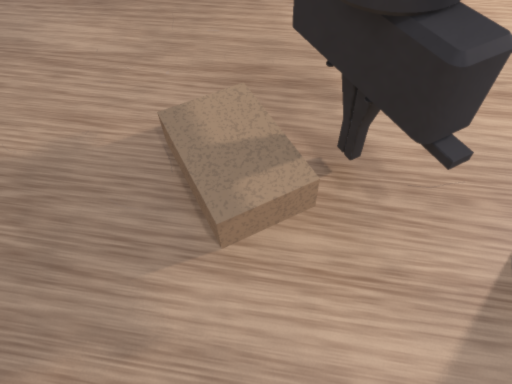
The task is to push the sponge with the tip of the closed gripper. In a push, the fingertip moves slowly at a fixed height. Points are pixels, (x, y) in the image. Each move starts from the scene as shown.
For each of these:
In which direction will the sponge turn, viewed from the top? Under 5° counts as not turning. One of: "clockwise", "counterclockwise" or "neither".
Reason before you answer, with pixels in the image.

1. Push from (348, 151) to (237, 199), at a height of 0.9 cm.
Center of mass: (233, 157)
Looking along the push, its line passes 2.7 cm left of the center of mass.
Pushing on the left turns it clockwise.
Answer: clockwise

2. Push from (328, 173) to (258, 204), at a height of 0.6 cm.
Center of mass: (233, 157)
Looking along the push, its line passes 3.4 cm left of the center of mass.
Pushing on the left turns it clockwise.
Answer: clockwise
